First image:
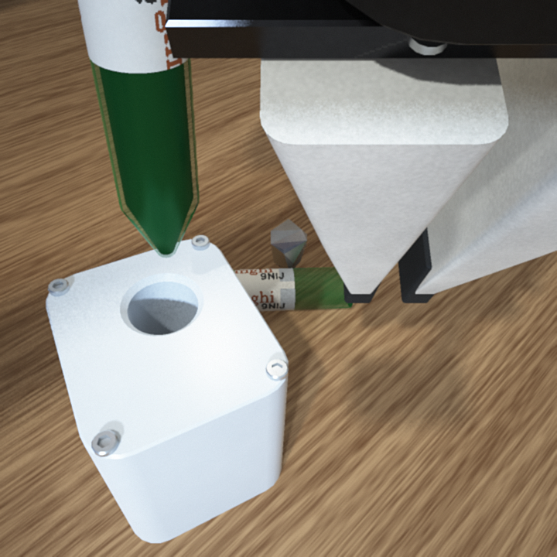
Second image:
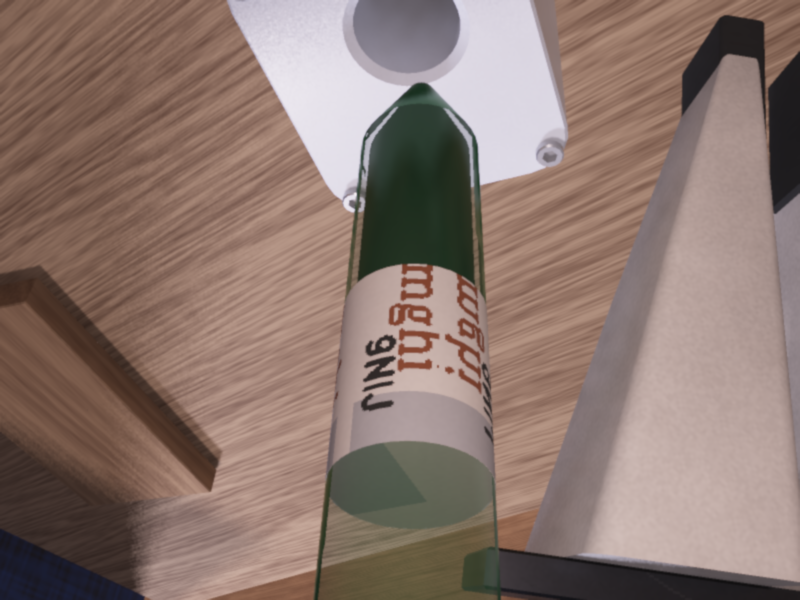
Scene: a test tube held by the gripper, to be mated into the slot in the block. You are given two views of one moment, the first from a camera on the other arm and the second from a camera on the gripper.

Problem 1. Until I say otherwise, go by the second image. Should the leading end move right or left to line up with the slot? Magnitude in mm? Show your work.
Leading end at (421, 94), slot at (406, 31)
Gap along the axis ≈ 22.6 mm
Pushed straight in, it lands at (427, 32)
Its miss has a component of 21.2 px right
Scale that way ≈ 4.74 px/mm
Offset = 21.2 / 4.74 = 4.5 mm
=> Left, 4.5 mm
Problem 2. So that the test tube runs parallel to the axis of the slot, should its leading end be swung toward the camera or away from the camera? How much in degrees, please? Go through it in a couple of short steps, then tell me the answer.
Leading end at (421, 94)
50 mm back along its center line: (416, 279)
If it were straight, that would be at (403, 282)
The difference has a component of 4.4 px toward the camera
At about 4.49 px/mm, that's 4.4 / 4.49 = 1.0 mm
Its back end leans asin(1.0 / 50) = 1° that way, so its leading end points away from the camera
=> Toward, 1°
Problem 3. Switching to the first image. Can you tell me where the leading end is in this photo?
(166, 251)
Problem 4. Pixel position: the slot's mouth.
(162, 303)
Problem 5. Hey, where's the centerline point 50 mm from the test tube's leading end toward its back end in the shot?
(144, 85)
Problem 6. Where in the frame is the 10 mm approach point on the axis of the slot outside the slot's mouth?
(157, 282)
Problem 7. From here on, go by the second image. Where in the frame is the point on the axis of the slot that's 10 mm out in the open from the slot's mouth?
(402, 57)
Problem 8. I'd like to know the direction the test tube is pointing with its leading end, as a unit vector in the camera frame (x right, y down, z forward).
[0.03, -0.74, 0.68]
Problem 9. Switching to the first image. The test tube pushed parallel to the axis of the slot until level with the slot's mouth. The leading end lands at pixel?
(176, 302)
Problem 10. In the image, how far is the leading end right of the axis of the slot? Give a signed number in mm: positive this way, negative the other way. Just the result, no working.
4.4
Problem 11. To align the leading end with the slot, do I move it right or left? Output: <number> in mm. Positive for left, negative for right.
4.4
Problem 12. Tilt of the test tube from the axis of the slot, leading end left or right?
Left
